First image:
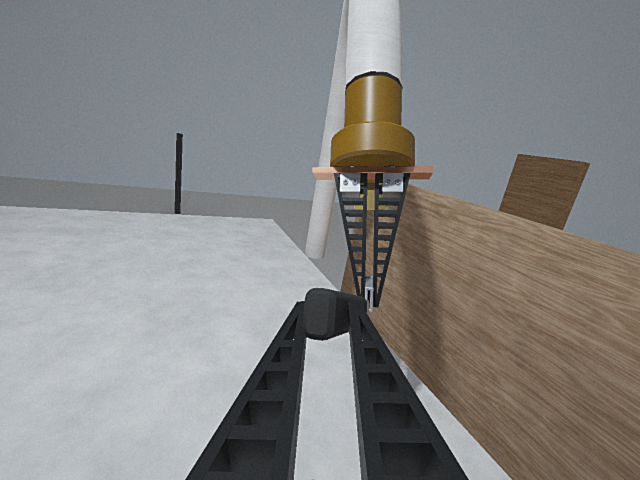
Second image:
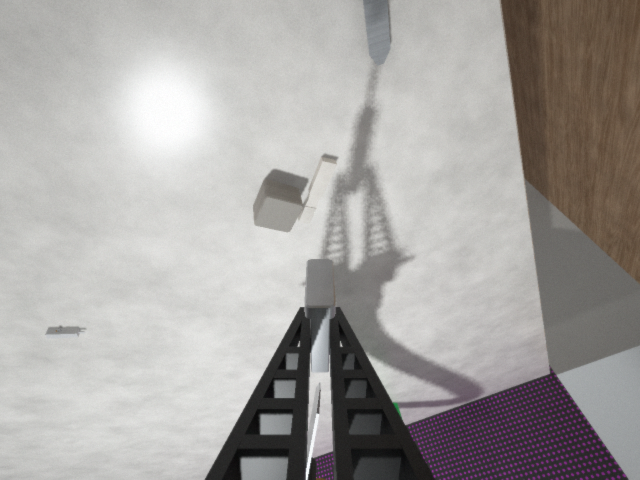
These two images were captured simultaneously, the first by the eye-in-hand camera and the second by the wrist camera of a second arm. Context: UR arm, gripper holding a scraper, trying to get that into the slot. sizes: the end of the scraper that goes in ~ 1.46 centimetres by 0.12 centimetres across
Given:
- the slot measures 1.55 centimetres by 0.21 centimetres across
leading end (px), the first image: (369, 311)
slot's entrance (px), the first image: (368, 299)
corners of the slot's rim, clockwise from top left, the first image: (367, 290), (370, 290), (369, 309), (367, 309)
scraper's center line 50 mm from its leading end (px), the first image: (357, 311)
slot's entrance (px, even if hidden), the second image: (319, 349)
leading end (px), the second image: (319, 386)
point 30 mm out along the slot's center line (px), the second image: (319, 389)
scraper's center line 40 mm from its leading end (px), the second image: (308, 452)
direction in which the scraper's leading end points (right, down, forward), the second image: [0.14, -0.94, -0.30]
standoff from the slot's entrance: 26.8 mm
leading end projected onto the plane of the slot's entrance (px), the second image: (320, 349)
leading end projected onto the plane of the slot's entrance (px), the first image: (368, 299)
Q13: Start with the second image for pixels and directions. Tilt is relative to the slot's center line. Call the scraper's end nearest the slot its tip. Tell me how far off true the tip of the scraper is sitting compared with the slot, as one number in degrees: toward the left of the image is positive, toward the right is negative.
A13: -8°
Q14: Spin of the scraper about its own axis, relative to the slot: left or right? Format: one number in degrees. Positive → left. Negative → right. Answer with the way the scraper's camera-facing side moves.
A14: -1
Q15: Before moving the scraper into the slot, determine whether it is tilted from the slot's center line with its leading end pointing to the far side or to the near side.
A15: far side
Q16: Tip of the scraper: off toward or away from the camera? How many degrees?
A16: Away, 18°
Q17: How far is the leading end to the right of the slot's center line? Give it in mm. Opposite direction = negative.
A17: 0.0
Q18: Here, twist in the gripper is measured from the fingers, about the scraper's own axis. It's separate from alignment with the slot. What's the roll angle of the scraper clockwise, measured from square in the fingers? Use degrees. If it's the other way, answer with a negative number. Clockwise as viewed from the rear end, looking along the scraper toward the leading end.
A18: 4
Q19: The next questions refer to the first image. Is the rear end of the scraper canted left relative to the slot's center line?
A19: yes
